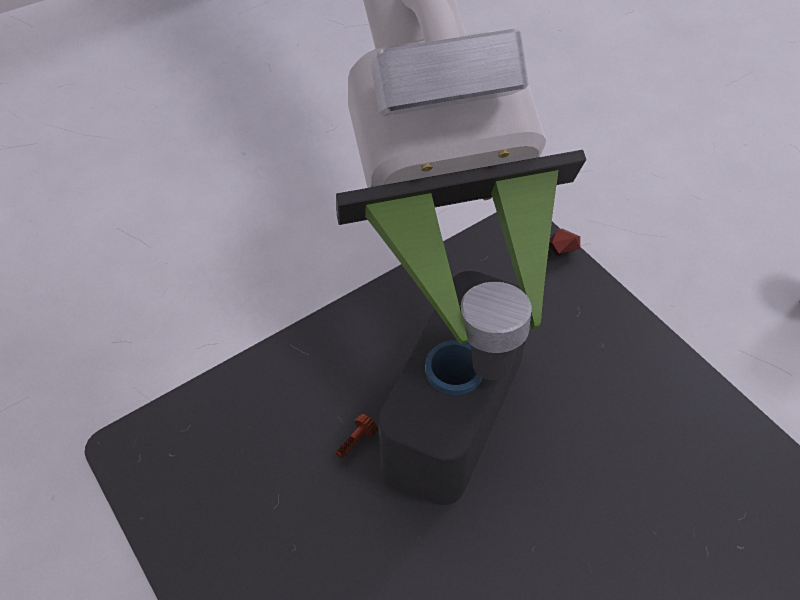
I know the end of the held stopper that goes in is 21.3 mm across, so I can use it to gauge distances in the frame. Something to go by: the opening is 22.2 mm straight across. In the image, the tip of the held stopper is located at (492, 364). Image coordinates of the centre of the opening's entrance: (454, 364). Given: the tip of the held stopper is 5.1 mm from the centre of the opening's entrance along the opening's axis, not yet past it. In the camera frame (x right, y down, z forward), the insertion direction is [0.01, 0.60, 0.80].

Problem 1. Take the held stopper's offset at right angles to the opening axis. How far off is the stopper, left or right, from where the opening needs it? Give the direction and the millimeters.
17.0 mm right
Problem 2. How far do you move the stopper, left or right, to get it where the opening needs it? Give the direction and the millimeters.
17.0 mm left
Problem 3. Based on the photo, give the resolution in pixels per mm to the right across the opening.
2.2
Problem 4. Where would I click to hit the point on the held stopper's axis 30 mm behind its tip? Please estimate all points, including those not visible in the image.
(495, 320)
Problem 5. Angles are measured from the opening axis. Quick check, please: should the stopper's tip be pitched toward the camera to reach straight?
No
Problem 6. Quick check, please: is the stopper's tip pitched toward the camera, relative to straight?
Yes
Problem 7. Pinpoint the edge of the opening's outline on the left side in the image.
(431, 361)
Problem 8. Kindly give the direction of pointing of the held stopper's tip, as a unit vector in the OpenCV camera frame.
[0.04, 0.69, 0.72]
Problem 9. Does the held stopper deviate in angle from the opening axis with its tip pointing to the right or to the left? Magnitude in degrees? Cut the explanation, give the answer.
right, 3°
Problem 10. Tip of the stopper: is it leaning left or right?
Right.
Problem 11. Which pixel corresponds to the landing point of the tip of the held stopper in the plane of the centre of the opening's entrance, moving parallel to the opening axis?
(491, 370)
